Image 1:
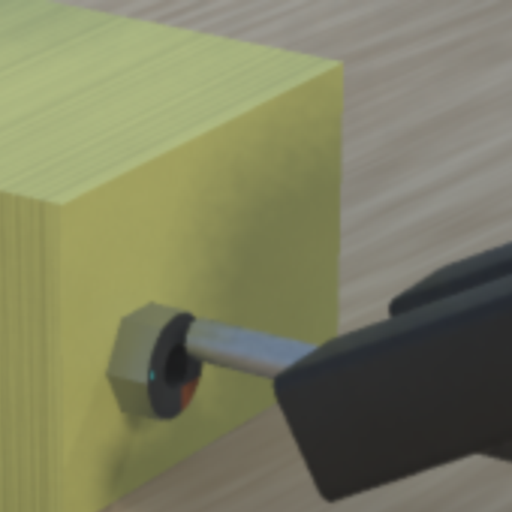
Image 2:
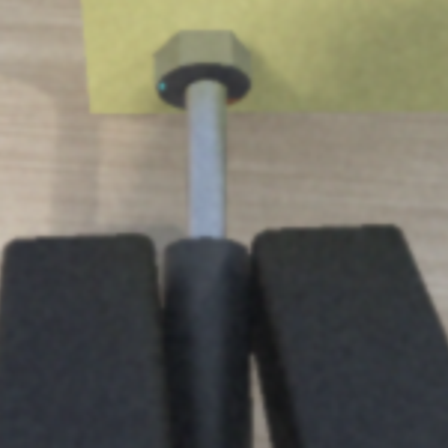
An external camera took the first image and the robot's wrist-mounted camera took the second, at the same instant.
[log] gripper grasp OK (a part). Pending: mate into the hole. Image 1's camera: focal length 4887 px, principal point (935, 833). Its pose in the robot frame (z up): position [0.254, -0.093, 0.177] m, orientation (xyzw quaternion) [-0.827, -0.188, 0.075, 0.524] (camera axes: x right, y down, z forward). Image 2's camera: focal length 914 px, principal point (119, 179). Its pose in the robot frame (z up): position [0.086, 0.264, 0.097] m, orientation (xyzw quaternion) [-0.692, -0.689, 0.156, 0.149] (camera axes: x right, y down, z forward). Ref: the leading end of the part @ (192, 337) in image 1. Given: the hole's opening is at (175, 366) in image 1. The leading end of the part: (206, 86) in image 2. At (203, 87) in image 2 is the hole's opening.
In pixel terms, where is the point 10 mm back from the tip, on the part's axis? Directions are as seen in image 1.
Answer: (286, 360)

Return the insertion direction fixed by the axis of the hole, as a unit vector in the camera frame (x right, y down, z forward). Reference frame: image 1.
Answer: [-0.92, -0.23, 0.32]

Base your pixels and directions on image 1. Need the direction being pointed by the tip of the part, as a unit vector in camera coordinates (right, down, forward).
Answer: [-0.90, -0.25, 0.36]

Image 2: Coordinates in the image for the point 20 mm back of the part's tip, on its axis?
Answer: (206, 272)

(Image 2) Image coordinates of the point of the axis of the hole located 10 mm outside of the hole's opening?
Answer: (207, 173)

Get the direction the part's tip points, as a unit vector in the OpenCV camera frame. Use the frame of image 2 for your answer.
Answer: [0.04, -0.91, 0.42]

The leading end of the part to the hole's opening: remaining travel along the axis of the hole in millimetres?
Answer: 1.7 mm

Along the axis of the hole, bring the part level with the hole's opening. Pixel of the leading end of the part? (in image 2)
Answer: (205, 71)

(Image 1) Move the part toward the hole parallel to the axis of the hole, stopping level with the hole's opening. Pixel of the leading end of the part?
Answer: (176, 333)

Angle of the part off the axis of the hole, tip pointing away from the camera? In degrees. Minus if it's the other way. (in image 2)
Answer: 0

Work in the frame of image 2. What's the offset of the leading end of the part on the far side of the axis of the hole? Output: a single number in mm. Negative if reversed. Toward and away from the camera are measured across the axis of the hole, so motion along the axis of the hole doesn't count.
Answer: -3.2

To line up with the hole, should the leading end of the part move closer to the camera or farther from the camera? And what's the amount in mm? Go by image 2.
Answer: 3.2 mm farther

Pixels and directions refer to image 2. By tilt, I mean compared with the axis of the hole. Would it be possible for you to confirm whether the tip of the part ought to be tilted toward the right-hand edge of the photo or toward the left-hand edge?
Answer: It ought to be tilted toward the left-hand edge.

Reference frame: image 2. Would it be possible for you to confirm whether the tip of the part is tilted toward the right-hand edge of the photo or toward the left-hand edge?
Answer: It is tilted toward the right-hand edge.

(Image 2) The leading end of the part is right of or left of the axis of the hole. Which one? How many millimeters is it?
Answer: 0.3 mm right

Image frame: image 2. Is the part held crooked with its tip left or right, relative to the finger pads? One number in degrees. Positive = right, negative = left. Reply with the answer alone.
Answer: 4

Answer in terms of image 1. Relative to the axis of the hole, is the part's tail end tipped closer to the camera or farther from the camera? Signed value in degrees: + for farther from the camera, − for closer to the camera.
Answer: -2
